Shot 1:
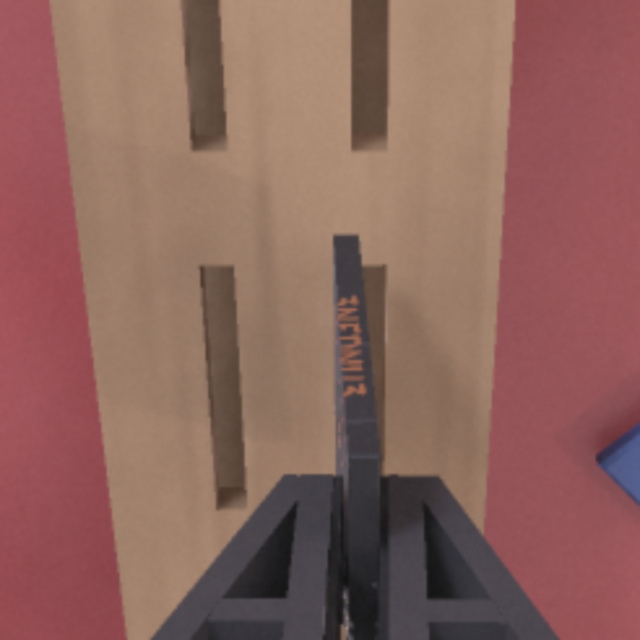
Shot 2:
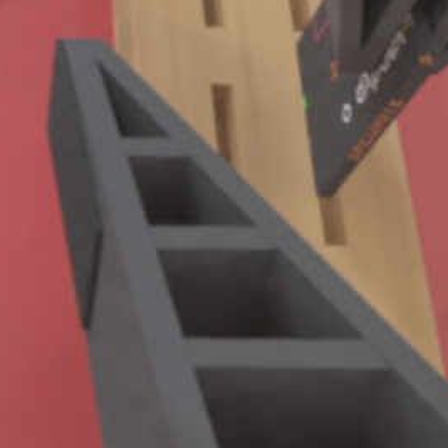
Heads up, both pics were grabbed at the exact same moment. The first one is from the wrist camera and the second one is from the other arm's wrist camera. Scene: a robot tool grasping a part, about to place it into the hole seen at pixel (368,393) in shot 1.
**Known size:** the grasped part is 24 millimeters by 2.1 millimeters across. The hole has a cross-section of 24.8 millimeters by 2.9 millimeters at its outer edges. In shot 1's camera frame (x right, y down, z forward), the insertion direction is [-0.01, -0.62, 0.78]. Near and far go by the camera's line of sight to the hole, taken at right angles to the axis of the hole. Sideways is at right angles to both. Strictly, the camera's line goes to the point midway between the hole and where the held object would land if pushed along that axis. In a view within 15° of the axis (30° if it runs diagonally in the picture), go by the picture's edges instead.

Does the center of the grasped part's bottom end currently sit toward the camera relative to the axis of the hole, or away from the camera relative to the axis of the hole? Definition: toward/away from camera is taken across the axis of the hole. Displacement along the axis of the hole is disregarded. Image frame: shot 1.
Toward

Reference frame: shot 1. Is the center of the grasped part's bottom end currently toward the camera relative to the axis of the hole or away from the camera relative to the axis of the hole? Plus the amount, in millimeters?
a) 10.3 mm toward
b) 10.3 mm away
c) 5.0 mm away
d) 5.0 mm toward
d

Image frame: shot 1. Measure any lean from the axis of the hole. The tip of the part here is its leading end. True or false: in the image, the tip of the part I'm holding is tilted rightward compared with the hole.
False

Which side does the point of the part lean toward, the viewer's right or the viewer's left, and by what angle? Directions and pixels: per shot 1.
The viewer's left, 2°

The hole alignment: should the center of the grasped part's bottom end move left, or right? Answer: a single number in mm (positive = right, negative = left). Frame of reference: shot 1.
1.9

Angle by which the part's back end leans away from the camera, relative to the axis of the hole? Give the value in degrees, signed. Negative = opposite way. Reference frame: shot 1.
2

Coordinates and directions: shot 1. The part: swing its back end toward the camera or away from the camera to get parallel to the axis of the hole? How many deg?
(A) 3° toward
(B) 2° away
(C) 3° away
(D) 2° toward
D
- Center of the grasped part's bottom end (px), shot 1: (346, 363)
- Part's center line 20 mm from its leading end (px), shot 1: (356, 499)
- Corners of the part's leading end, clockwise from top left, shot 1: (332, 233), (358, 233), (358, 479), (335, 479)
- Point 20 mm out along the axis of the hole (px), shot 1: (372, 522)
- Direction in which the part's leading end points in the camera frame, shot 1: [-0.05, -0.64, 0.77]
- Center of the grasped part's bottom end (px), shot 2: (312, 119)
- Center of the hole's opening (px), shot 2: (323, 164)
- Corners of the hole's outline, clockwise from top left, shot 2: (301, 87), (322, 88), (347, 246), (325, 245)
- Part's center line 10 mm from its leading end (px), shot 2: (339, 80)
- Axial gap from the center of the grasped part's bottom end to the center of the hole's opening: 3.4 mm
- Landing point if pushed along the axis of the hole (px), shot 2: (304, 132)
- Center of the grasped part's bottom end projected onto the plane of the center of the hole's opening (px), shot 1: (346, 344)

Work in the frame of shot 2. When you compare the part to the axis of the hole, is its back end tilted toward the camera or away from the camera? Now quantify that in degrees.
0°

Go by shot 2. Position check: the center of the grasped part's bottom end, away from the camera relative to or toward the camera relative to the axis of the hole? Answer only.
Away

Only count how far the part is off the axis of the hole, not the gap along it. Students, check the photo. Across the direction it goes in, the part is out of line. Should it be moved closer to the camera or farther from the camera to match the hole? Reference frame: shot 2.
Closer
